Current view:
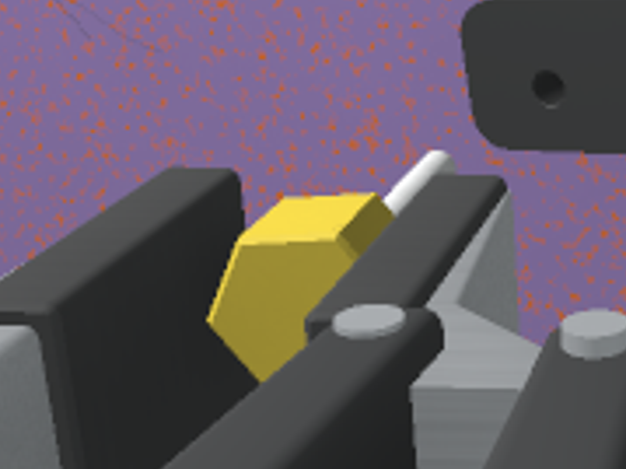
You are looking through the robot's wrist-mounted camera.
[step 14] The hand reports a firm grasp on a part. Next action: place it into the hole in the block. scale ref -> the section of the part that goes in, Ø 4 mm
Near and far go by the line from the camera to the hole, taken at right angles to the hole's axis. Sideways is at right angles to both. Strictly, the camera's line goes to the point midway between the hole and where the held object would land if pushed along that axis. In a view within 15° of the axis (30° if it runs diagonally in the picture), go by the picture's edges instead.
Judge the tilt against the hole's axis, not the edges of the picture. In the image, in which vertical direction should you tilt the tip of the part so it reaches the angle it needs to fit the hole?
Down
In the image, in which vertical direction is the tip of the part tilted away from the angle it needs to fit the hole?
Up
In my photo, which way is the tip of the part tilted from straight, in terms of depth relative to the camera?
Away from the camera
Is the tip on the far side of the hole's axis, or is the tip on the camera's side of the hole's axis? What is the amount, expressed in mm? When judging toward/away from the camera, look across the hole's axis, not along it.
Far side, 1 mm
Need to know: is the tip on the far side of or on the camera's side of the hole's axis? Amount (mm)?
Far side, 1 mm
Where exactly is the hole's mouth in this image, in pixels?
[548, 88]
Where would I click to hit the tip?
[438, 167]
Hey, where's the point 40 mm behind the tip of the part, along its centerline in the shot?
[318, 301]
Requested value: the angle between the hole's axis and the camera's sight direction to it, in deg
34 deg
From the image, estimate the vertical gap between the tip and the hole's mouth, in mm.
25 mm
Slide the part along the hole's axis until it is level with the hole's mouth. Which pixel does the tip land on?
[550, 111]
